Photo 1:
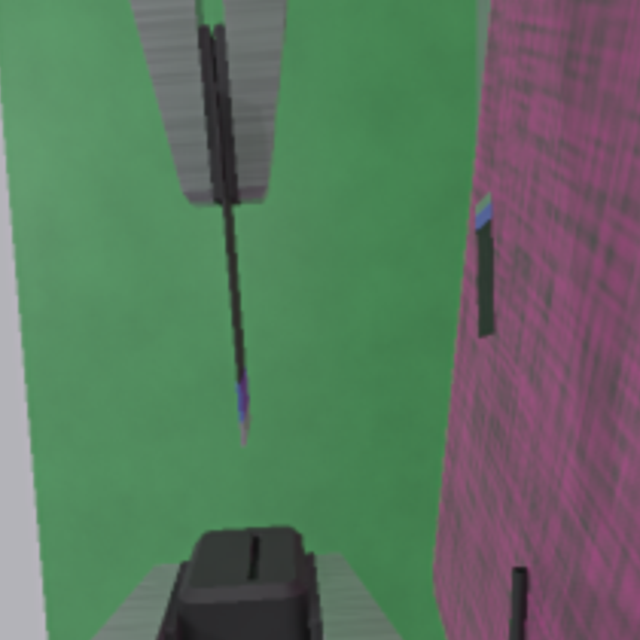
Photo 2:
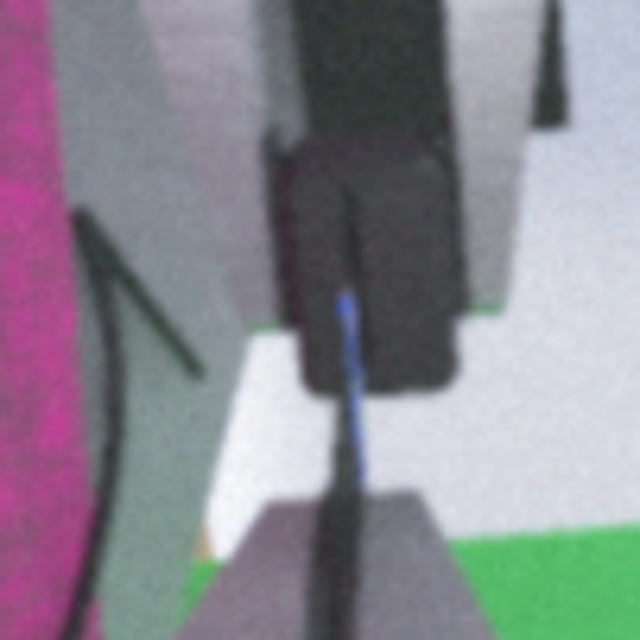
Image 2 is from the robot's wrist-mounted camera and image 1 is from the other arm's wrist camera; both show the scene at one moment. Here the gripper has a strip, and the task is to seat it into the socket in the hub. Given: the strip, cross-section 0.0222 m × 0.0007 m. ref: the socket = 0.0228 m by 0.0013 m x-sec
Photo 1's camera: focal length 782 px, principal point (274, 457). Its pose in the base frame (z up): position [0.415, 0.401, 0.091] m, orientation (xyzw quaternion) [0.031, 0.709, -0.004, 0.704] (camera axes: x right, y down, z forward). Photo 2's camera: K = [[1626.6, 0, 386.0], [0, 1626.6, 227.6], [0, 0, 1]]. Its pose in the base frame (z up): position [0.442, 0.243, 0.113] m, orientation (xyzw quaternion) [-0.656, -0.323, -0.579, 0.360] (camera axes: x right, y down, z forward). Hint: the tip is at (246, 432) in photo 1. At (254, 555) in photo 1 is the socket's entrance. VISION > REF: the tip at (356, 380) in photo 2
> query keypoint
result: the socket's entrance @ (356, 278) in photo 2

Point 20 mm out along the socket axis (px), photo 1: (245, 444)
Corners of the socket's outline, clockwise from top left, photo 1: (253, 533), (260, 533), (256, 579), (248, 580)
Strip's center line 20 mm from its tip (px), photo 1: (237, 317)
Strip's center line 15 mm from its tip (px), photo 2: (353, 432)
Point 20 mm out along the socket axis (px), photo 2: (352, 332)
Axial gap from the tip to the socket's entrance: 21.0 mm
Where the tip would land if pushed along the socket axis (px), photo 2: (360, 319)
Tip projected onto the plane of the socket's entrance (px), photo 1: (255, 544)

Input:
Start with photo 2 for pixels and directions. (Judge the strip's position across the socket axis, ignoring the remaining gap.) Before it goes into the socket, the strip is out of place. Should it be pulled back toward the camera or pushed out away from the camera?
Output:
Pulled back

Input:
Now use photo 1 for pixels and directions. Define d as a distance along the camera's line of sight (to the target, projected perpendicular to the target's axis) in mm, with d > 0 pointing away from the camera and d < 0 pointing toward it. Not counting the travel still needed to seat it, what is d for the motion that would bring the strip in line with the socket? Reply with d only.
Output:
-5.4
